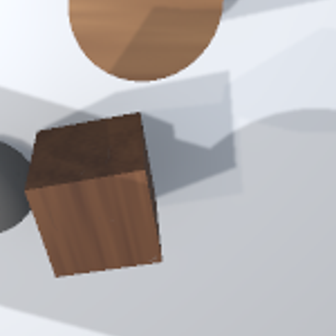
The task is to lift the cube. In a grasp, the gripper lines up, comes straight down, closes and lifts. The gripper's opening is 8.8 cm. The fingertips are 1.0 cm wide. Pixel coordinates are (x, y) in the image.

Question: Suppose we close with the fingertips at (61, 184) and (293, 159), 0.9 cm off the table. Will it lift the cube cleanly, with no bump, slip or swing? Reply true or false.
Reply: false
